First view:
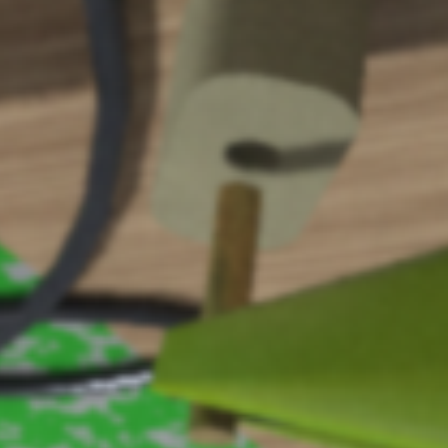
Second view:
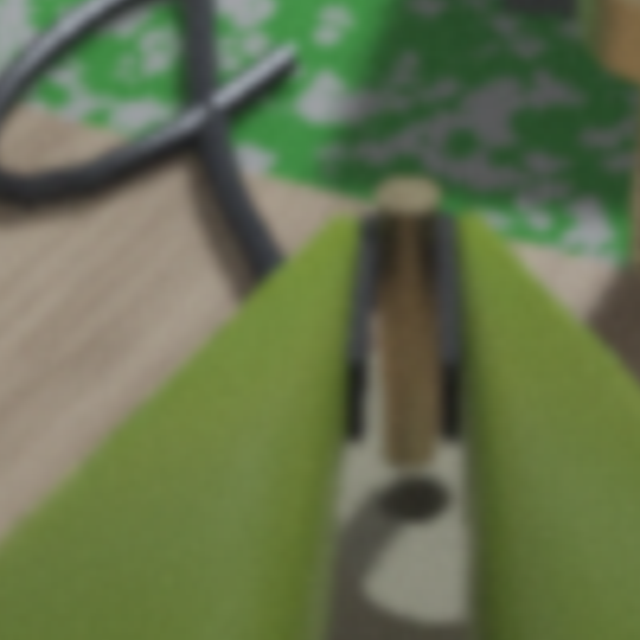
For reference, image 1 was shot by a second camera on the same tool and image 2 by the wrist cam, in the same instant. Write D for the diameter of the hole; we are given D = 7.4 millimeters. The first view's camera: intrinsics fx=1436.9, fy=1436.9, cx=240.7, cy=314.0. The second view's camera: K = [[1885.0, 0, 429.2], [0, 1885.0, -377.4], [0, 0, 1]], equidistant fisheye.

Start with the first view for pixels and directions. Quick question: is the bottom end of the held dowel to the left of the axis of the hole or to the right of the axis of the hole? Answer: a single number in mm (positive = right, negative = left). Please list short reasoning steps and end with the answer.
Leading end at (240, 193), hole at (254, 157)
Gap along the axis ≈ 3.9 mm
Pushed straight in, it lands at (244, 167)
Its miss has a component of 9.3 px left
Scale that way ≈ 7.82 px/mm
Offset = 9.3 / 7.82 = 1.2 mm
=> -1.2
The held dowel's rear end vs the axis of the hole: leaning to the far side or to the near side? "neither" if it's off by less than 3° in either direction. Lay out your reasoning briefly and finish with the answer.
If it were straight, the held dowel would be seen about 61° from end-on
It's seen about 61° from end-on
Its rear end leans 61 - 61 = 0°
=> neither
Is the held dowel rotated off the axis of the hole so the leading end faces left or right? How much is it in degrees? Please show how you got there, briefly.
Leading end at (240, 193)
30 mm back along its center line: (214, 412)
If it were straight, that would be at (209, 412)
The difference has a component of 5.1 px right
At about 8.4 px/mm, that's 5.1 / 8.4 = 0.6 mm
Its rear end leans asin(0.6 / 30) = 1° that way, so its leading end points left
=> Left, 1°
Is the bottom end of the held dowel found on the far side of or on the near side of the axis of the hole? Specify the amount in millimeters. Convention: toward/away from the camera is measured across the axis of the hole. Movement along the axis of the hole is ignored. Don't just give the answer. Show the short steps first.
The first view: leading end at (240, 193), hole at (254, 157)
The second view: leading end at (409, 452), hole at (414, 497)
Let g be the gap along the axis, d the offset away from the first view's camera, and s the offset to the right in the first view
s ≈ -1.2 mm
In the first view it looks 4.7 mm out along the axis: 0.86 g + 0.51 d = 4.7
In the second view it looks -0.6 mm across the axis (right is positive): -0.57 d - 0.82 s = -0.6
Solving: g = 3.8 mm, d = 2.8 mm
=> Far side, 2.8 mm
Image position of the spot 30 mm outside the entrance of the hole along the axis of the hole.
(224, 375)
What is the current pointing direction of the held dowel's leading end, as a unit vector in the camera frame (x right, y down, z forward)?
[0.10, -0.90, 0.42]
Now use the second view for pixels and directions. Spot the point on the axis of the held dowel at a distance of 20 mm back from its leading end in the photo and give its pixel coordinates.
(408, 304)
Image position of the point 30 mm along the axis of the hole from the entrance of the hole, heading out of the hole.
(416, 269)
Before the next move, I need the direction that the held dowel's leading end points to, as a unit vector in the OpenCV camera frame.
[0.00, 0.96, 0.29]
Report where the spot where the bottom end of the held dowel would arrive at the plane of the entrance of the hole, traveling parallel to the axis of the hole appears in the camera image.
(409, 479)
